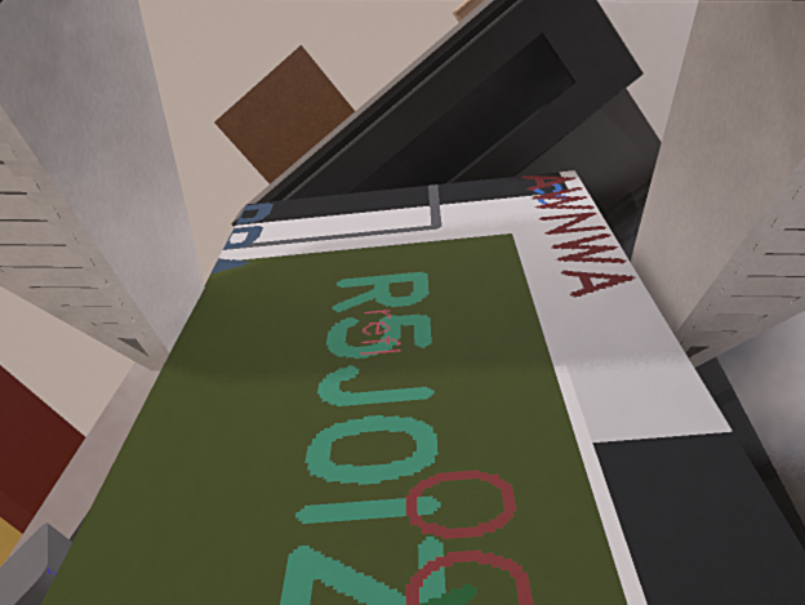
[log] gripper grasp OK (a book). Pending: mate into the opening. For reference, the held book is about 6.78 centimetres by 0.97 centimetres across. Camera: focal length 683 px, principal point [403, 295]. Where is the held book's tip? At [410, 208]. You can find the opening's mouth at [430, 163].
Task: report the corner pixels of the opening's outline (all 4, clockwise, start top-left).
[292, 239], [542, 32], [576, 82], [329, 280]
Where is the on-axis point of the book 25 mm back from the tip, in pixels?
[411, 264]
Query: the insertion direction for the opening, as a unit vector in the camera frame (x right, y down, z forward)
[-0.07, -0.35, 0.94]
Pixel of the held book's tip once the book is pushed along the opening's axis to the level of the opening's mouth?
[405, 194]
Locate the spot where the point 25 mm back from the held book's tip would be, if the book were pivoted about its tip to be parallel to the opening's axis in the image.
[421, 241]
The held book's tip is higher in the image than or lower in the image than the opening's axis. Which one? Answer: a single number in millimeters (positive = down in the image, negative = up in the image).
7.1
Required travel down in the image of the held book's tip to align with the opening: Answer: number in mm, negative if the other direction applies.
-7.1
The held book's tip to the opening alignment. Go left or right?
right
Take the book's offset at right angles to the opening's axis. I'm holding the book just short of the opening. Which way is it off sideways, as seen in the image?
Left.
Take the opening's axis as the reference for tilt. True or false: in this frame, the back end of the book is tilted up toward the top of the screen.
False
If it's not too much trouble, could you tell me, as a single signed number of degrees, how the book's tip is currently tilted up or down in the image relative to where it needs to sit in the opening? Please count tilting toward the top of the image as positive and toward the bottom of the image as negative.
+10°
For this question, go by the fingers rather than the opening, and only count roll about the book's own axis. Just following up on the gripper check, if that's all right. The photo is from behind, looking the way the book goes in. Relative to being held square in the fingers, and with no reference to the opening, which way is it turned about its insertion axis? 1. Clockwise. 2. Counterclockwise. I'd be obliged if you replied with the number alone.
2
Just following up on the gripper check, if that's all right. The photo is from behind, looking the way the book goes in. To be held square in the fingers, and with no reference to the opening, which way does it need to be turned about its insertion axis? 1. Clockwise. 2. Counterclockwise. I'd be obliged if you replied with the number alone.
1
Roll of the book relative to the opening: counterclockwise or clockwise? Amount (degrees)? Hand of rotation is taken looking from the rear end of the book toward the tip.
32° clockwise
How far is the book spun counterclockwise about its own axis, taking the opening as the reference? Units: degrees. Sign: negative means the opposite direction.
-32
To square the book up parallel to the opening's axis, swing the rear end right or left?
right
